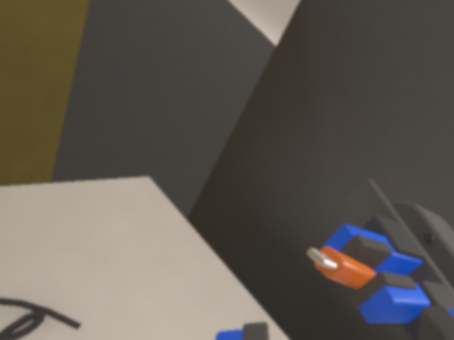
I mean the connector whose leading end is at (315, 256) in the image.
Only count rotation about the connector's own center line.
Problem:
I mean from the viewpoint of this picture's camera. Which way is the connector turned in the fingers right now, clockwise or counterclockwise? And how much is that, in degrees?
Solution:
counterclockwise, 19°
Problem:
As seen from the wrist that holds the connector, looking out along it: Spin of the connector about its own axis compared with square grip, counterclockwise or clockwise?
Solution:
clockwise
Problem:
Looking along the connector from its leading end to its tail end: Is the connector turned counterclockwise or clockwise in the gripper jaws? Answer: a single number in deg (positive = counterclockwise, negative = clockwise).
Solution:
19
